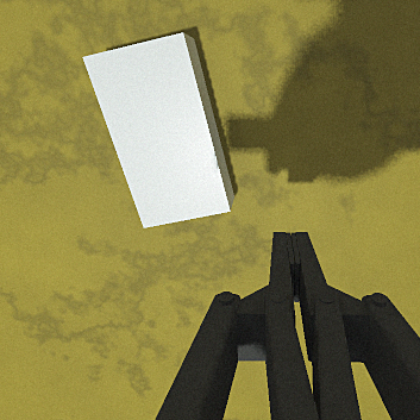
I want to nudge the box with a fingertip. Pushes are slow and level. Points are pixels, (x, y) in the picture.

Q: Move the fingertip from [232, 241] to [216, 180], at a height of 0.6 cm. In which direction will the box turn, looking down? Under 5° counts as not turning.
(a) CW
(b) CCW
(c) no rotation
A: b
